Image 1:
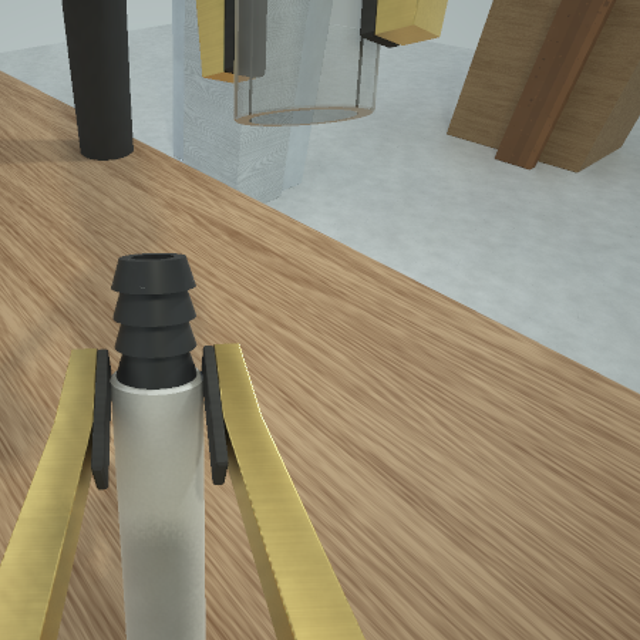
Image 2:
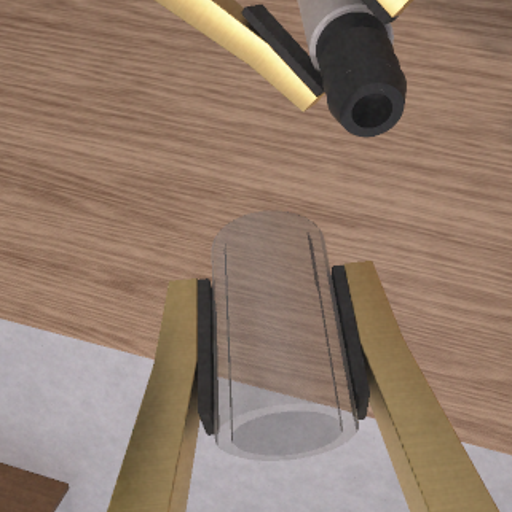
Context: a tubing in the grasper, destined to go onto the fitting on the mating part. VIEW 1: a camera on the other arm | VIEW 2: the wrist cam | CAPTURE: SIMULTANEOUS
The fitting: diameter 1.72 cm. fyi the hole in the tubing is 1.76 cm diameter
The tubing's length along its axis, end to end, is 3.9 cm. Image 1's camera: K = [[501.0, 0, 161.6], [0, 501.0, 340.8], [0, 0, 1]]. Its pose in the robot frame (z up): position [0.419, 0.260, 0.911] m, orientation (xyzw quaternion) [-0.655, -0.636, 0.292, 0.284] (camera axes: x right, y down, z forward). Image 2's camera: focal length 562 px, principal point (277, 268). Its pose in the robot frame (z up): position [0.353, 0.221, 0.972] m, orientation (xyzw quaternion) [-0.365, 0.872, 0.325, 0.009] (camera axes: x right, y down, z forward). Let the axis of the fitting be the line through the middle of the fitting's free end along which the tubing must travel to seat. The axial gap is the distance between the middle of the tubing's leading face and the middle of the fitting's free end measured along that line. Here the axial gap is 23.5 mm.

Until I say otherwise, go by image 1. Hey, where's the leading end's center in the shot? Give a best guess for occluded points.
(301, 117)

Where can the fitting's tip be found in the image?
(152, 256)

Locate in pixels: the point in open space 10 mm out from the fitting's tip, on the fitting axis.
(150, 204)

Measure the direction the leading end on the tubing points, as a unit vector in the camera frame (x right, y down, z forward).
[0.03, 0.96, 0.29]

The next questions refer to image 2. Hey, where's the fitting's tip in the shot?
(372, 111)

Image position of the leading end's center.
(268, 249)

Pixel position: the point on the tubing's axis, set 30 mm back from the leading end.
(282, 385)

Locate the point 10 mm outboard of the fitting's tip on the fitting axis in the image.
(381, 142)

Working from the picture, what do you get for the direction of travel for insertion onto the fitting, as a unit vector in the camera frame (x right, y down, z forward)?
[-0.09, -0.78, 0.62]

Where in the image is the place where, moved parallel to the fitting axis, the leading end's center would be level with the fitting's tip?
(260, 170)

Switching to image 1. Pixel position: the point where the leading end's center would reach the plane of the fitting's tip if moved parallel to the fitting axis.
(295, 258)

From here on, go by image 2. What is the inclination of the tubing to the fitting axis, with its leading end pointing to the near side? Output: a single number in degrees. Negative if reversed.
0

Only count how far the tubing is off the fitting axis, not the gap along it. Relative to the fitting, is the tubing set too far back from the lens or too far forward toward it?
Too far back from the lens, 9.3 mm.

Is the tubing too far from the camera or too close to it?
Too far from the camera, by 9.3 mm.
